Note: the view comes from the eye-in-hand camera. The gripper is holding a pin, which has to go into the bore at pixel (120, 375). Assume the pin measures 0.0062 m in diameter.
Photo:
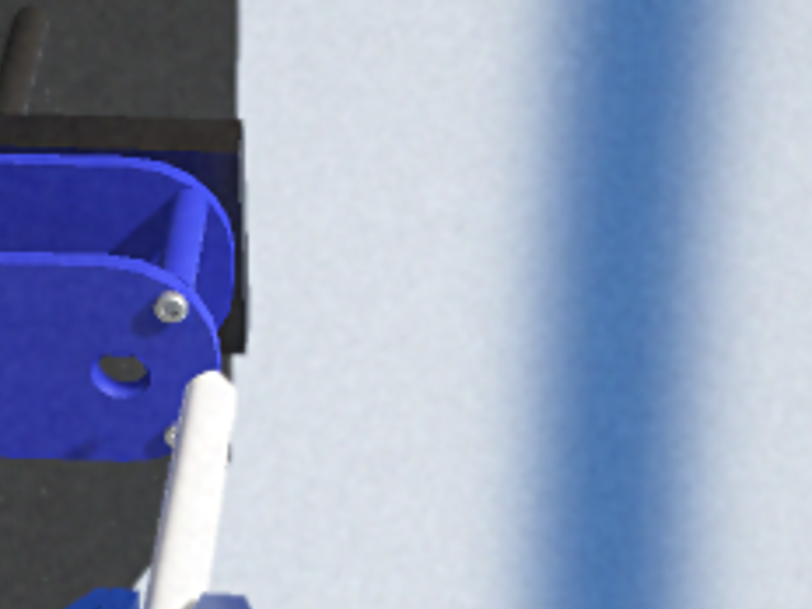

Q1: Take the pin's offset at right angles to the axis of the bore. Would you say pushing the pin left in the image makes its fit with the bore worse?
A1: No

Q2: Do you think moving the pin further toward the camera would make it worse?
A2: Yes
